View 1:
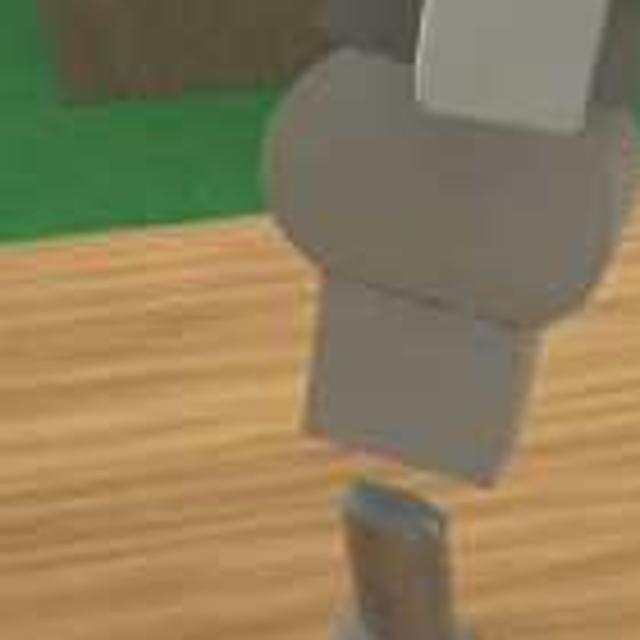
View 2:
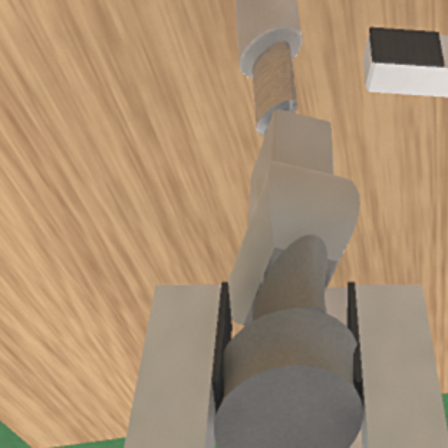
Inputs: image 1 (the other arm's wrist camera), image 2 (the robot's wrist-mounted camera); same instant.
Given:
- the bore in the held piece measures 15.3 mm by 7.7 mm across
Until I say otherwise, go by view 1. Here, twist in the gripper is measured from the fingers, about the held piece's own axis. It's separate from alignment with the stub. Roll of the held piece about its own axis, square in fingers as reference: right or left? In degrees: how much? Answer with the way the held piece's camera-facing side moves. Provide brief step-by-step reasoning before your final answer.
Across its leading end, its midline runs from (322, 405) to (508, 460)
Square in the fingers, that would run from (315, 420) to (510, 444)
So it's rolled about 18° left
Answer: 18° left
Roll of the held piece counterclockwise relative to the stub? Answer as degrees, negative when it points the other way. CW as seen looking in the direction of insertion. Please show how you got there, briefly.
Across its leading end, its midline runs from (322, 405) to (508, 460)
Matched to the stub, that would run from (337, 393) to (495, 474)
So it's rolled about 18° counterclockwise
Answer: 18
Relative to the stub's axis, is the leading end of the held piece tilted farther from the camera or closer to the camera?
closer
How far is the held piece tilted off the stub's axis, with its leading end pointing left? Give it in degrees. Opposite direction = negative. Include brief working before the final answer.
Leading end at (414, 432)
30 mm back along its center line: (462, 160)
If it were straight, that would be at (388, 168)
The difference has a component of 75.9 px right
At about 11.07 px/mm, that's 75.9 / 11.07 = 6.9 mm
Its tail end leans asin(6.9 / 30) = 13° that way, so its leading end points left
Answer: 13
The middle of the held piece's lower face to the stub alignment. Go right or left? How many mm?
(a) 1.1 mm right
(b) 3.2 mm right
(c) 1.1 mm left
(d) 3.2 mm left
d
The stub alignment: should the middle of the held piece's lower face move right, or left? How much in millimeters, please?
3.2 mm left
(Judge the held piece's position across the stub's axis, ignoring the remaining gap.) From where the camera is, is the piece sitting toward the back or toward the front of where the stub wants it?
front
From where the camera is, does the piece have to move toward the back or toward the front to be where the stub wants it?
back
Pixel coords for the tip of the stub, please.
(390, 497)
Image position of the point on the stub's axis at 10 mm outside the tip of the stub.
(382, 426)
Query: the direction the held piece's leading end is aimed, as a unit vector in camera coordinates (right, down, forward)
[-0.20, 0.84, 0.50]
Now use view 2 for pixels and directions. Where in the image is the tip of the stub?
(277, 123)
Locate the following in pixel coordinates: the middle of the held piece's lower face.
(290, 149)
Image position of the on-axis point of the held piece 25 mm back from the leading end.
(289, 234)
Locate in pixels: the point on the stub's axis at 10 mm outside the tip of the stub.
(281, 158)
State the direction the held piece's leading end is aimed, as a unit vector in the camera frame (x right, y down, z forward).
[0.03, -0.53, 0.85]
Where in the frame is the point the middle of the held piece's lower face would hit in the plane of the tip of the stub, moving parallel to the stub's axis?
(286, 113)
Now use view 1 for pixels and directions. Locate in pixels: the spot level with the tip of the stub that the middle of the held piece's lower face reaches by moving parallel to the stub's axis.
(421, 508)
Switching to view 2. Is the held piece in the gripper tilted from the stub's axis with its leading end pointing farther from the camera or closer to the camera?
farther
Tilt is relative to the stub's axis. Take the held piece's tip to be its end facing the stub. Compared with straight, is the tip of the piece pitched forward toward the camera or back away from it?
The tip is pitched back away from the camera.
